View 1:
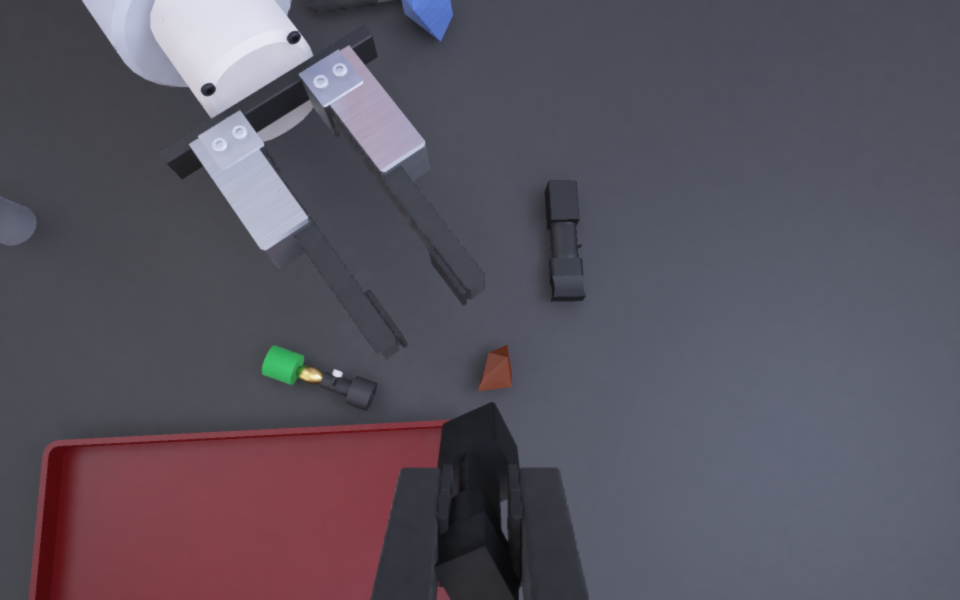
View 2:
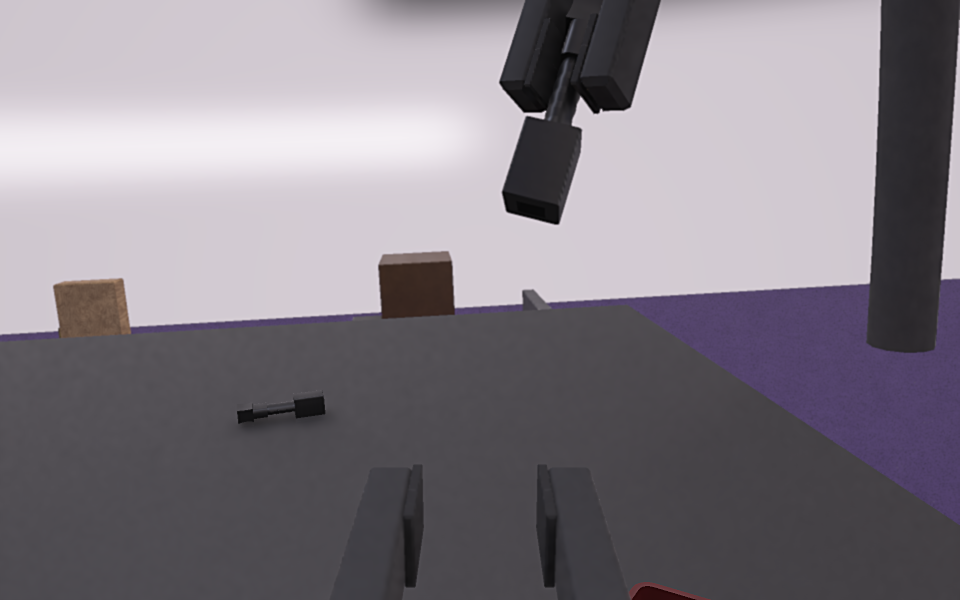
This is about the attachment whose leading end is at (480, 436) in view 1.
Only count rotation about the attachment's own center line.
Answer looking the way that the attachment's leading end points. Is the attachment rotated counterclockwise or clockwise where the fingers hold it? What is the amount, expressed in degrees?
Counterclockwise, 26°

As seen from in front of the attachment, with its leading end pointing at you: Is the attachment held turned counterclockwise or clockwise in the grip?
Clockwise

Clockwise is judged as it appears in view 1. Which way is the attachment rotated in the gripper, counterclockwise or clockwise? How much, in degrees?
Counterclockwise, 26°
